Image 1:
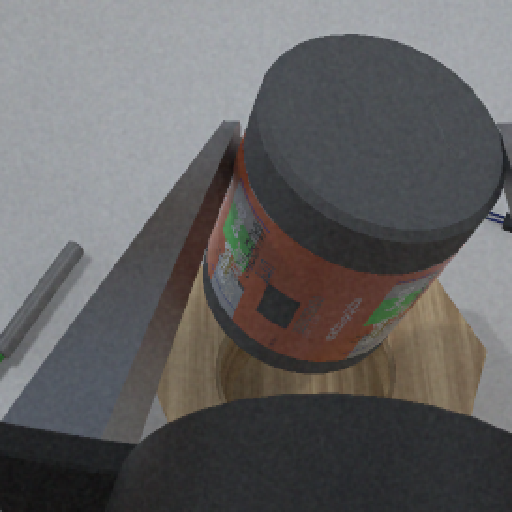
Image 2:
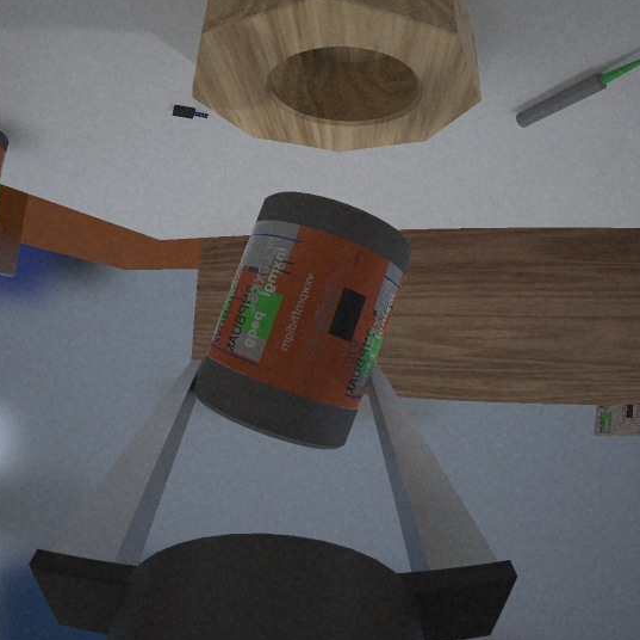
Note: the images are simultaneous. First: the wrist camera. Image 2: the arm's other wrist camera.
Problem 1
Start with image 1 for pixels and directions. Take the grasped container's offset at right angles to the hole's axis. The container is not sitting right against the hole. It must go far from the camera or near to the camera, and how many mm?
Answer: Near to the camera, by 6 mm.
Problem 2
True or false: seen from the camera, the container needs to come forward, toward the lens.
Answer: True
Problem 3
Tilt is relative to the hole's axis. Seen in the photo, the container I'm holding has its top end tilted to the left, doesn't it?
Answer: No
